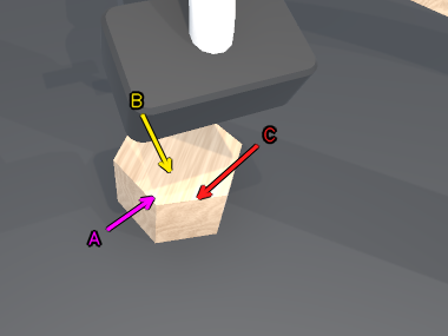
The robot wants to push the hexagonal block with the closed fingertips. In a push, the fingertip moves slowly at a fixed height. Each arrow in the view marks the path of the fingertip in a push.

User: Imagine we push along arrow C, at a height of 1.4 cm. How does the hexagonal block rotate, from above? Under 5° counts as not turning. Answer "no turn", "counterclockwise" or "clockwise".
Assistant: clockwise
